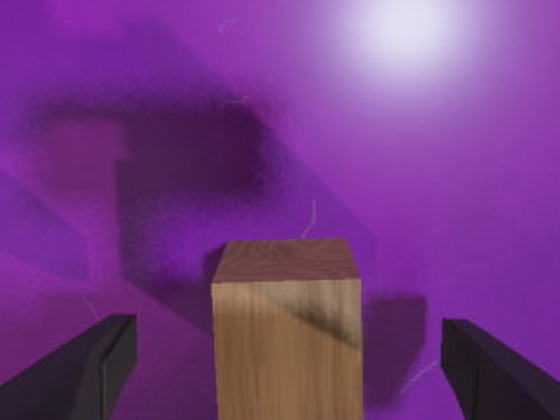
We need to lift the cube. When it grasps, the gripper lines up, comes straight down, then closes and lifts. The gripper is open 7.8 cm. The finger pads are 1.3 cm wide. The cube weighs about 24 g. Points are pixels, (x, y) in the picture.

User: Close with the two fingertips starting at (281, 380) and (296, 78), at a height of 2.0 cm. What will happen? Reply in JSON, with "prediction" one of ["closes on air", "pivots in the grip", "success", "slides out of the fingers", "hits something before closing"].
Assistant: {"prediction": "hits something before closing"}
